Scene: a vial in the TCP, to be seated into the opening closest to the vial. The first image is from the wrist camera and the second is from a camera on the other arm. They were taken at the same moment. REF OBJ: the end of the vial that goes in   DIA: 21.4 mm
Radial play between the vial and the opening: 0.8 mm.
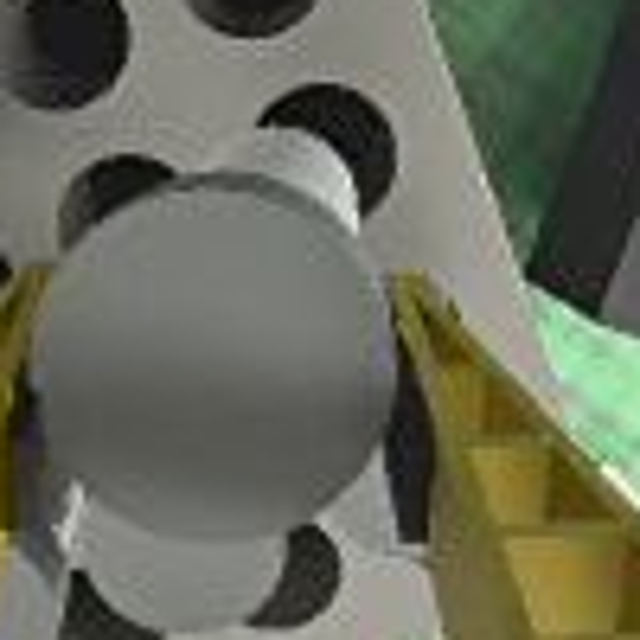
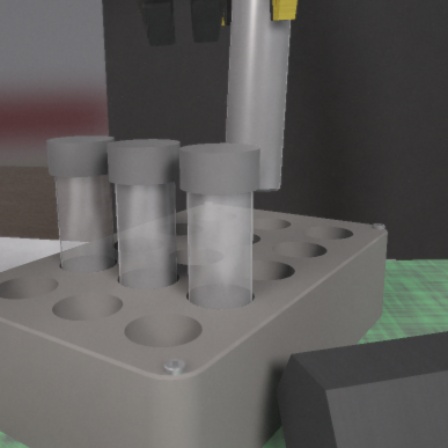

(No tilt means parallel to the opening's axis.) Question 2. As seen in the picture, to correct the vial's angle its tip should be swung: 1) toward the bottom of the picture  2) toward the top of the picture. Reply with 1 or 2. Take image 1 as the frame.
2

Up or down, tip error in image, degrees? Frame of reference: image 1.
Down 6°

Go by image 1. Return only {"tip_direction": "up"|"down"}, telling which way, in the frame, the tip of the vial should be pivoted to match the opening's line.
{"tip_direction": "up"}

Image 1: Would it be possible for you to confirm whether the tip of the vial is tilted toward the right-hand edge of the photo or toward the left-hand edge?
It is tilted toward the right-hand edge.

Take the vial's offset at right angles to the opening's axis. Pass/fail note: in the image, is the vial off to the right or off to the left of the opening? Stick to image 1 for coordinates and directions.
Off to the left

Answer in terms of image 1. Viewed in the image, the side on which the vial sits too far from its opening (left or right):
Left

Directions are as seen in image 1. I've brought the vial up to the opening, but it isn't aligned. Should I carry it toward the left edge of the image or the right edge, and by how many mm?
The right edge, 7.1 mm
